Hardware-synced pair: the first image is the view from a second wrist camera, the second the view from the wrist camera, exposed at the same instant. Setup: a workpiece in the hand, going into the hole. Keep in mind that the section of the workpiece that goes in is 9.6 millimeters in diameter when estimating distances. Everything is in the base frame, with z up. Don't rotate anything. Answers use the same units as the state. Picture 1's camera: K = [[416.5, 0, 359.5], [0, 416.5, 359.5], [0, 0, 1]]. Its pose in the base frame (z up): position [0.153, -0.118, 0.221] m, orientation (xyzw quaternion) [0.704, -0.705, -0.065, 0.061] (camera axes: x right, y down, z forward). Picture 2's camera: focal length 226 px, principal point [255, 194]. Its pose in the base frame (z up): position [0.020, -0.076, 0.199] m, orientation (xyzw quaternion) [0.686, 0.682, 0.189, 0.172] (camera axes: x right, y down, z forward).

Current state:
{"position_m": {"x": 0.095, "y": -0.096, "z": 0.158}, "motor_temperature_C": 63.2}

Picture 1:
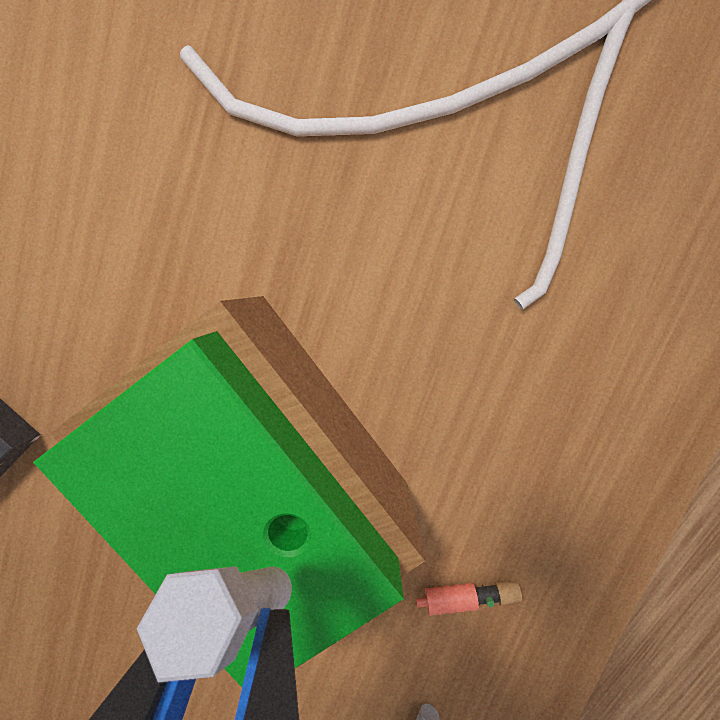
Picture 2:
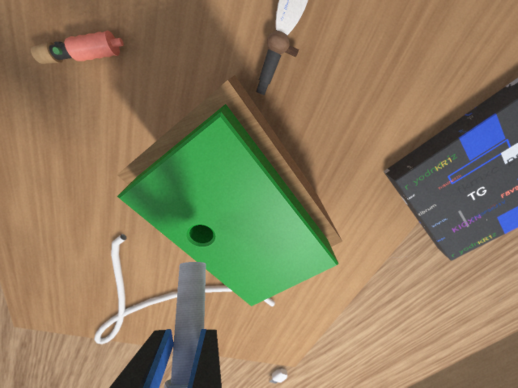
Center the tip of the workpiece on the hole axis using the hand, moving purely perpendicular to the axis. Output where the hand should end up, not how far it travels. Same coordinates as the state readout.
{"x": 0.097, "y": -0.096, "z": 0.158}
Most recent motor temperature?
63.2 C
